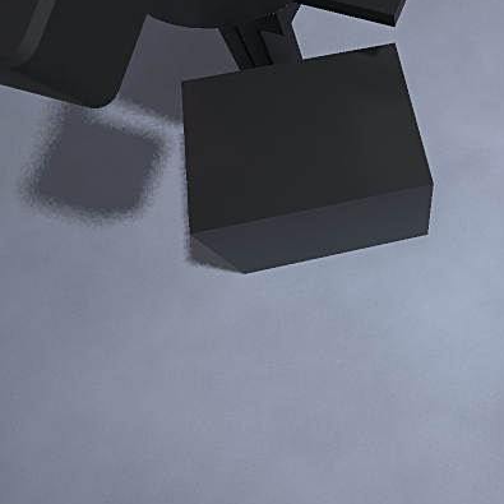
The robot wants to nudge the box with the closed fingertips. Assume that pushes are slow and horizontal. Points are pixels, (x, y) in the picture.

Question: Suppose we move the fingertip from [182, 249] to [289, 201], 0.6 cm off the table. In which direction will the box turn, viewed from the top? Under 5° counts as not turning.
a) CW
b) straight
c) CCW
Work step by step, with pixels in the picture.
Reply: In the picture, it goes mostly right.
The center of mass is at [315, 164]. Projected to the push's height, it's at [324, 185].
The push's line passes through the center of mass.
Pushing right, through the center of mass, slides it with almost no turn.
Answer: b
